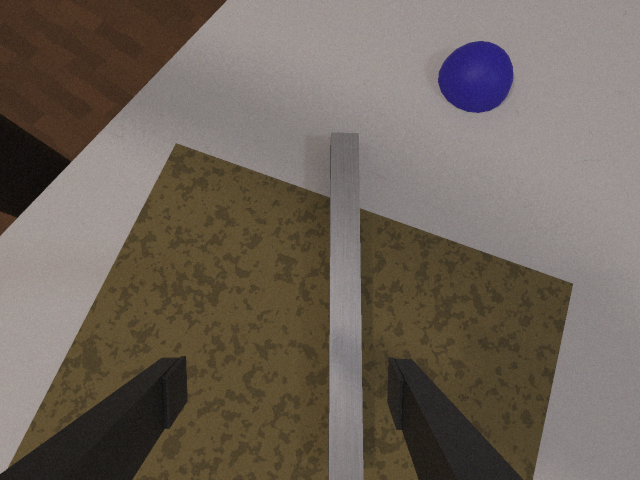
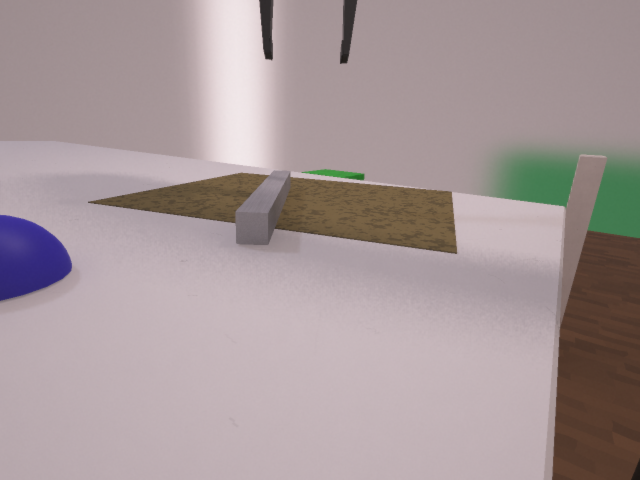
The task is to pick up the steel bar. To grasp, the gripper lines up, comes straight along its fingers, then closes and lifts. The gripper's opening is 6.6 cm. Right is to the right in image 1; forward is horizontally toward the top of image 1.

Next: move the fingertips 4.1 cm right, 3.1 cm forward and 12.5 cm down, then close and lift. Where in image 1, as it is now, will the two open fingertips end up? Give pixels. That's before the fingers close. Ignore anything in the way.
[314, 305] and [410, 306]

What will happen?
It's held firmly, and lifts cleanly.

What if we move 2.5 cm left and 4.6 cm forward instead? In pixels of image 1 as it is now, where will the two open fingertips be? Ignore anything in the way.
[128, 242] and [312, 243]

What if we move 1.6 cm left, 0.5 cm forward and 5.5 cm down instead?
[194, 351] and [331, 352]
